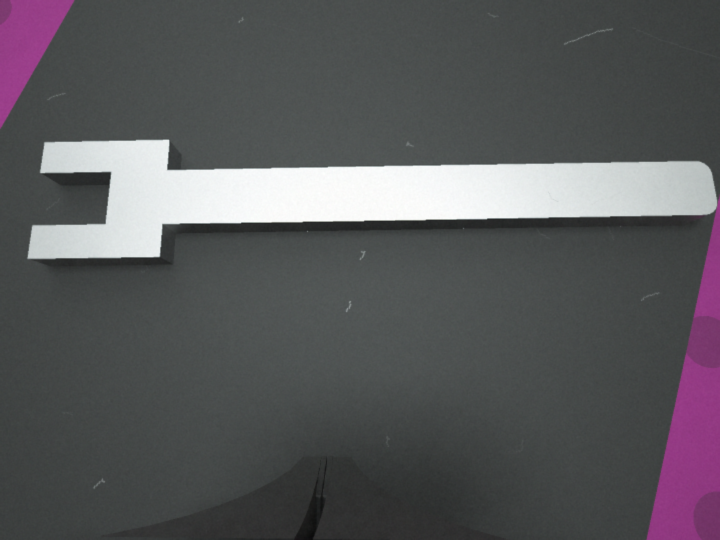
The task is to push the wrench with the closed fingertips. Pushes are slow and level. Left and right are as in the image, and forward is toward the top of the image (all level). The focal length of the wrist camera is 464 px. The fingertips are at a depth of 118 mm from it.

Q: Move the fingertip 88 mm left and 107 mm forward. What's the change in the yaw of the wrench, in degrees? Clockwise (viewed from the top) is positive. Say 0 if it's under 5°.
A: 24

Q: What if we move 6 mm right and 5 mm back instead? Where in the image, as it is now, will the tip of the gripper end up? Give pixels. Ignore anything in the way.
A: (353, 499)
